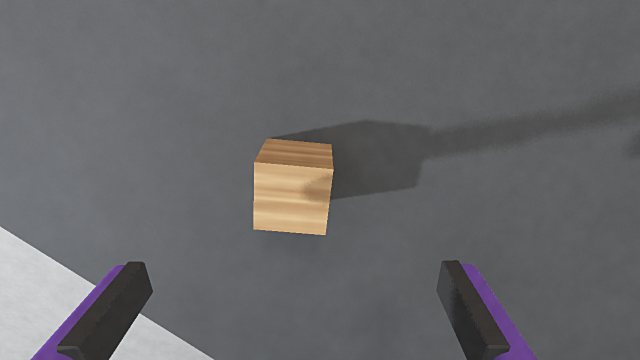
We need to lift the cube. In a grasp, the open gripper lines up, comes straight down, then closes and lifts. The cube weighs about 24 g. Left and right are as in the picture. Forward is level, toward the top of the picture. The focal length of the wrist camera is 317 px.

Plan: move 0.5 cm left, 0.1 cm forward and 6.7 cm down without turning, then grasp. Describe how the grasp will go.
It's held firmly, and lifts cleanly.
